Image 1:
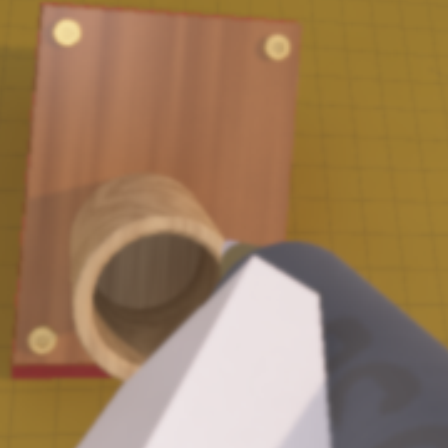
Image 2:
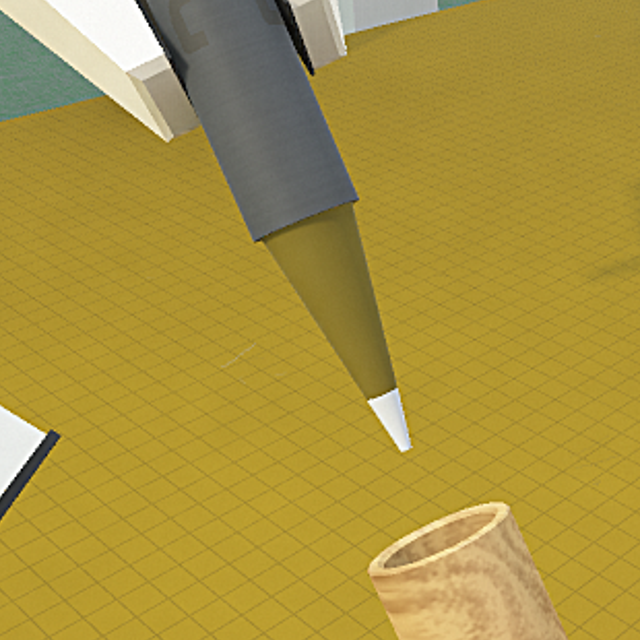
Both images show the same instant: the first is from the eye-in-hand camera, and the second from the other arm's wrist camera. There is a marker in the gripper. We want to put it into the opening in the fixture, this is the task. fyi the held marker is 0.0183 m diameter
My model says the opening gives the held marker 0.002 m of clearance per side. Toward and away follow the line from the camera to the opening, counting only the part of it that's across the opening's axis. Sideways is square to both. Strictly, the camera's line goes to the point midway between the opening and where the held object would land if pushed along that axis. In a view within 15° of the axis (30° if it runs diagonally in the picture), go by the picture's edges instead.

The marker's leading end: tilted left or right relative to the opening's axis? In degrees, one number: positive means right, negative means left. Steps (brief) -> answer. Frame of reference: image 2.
Leading end at (406, 449)
50 mm back along its center line: (283, 166)
If it were straight, that would be at (278, 169)
The difference has a component of 5.1 px right
At about 6.27 px/mm, that's 5.1 / 6.27 = 0.8 mm
Its rear end leans asin(0.8 / 50) = 1° that way, so its leading end points left
Answer: -1
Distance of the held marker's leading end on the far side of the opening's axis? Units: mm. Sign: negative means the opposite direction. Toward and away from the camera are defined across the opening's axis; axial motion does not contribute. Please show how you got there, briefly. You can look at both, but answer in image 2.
Image 2: leading end at (406, 449), opening at (438, 536)
Image 1: leading end at (228, 246), opening at (161, 301)
Let g be the gap along the axis, d the offset away from image 2's camera, and s the offset to the right in image 2
s ≈ 1.3 mm
In image 2 it looks 15.4 mm out along the axis: 0.98 g + 0.22 d = 15.4
In image 1 it looks 11.7 mm across the axis (right is positive): -0.82 d - 0.58 s = 11.7
Solving: g = 19.1 mm, d = -15.2 mm
Answer: -15.2
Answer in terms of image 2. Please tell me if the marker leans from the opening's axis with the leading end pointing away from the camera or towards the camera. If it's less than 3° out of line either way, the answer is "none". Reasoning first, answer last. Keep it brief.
If it were straight, the marker would be seen about 82° from end-on
It's seen about 81° from end-on
Its rear end leans 82 - 81 = 1° towards the camera, so its leading end points away from the camera
Answer: none
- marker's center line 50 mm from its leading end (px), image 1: (306, 350)
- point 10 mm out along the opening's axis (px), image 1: (167, 319)
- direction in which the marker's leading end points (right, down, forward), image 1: [-0.27, 0.01, 0.96]
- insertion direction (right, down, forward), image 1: [-0.27, -0.01, 0.96]
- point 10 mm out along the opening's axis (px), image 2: (415, 487)
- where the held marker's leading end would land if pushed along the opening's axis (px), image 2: (452, 551)
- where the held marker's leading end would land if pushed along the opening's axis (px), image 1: (209, 220)
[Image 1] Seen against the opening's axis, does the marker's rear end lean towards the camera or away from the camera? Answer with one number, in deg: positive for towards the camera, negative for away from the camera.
1
